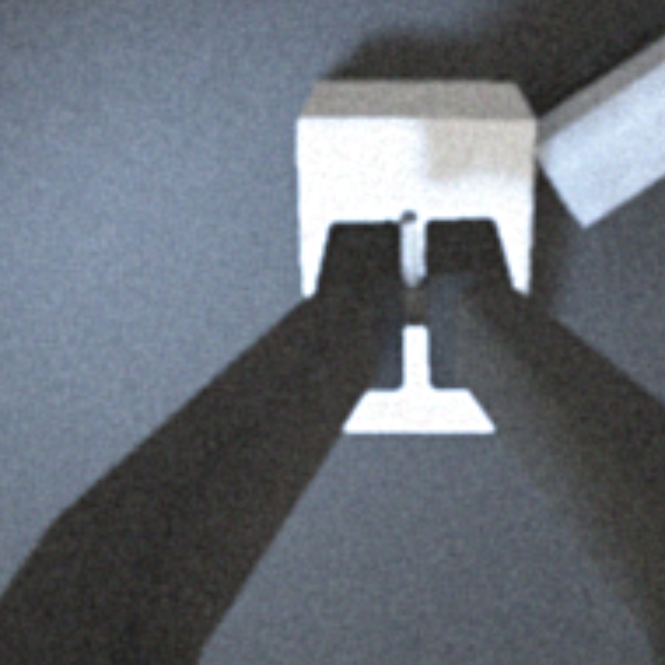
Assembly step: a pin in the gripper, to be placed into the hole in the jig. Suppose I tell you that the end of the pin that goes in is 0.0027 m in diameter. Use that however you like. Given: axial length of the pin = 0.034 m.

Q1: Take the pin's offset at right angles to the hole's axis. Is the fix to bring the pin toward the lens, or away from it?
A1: Away from the lens, 2.4 mm.
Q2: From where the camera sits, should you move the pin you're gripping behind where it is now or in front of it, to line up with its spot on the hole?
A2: Behind
